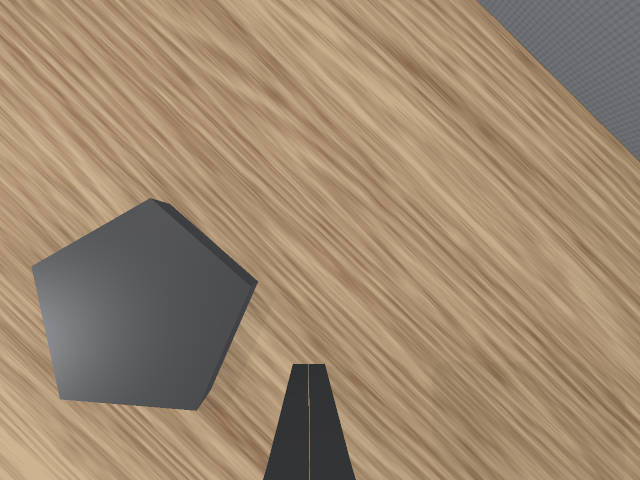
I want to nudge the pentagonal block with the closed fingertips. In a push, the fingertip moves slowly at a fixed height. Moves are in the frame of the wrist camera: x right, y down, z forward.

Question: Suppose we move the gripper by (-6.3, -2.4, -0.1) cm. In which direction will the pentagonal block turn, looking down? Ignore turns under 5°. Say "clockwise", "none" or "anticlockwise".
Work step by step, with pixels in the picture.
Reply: The push goes from (308, 372) to (146, 310).
In the picture, it goes mostly left.
The center of mass is at (149, 307).
The push's line passes through the center of mass.
Pushing left, through the center of mass, slides it with almost no turn.
Answer: none
